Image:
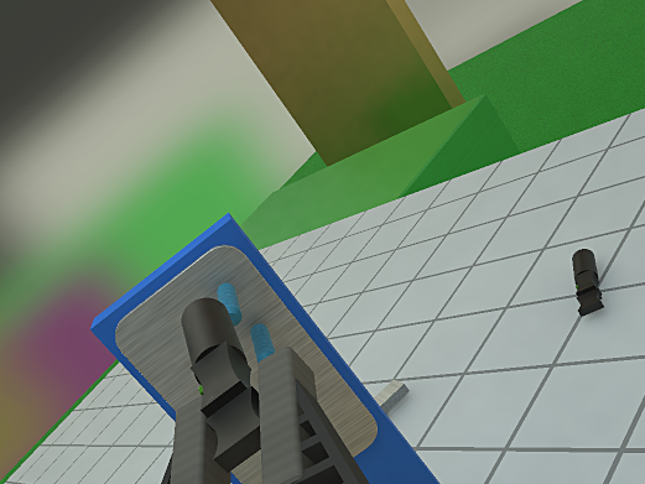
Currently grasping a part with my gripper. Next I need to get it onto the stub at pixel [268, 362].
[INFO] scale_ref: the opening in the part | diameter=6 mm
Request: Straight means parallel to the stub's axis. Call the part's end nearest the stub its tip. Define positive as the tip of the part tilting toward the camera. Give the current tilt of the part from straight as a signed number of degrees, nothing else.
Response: 9.2
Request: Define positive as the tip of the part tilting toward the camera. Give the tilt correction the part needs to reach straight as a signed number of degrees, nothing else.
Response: -9.2
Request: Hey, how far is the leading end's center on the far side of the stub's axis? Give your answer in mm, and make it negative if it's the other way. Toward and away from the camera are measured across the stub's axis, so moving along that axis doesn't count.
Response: -19.1
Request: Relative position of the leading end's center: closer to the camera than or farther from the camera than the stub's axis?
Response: Closer
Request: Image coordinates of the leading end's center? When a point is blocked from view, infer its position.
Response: (205, 319)
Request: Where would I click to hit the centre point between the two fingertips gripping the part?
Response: (243, 392)
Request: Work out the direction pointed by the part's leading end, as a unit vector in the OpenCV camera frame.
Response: [-0.21, -0.48, 0.85]
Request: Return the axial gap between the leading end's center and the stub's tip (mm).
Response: 12.4
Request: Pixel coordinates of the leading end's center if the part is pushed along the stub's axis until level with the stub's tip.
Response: (204, 304)
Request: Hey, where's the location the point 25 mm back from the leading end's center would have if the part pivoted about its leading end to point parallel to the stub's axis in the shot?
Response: (208, 355)
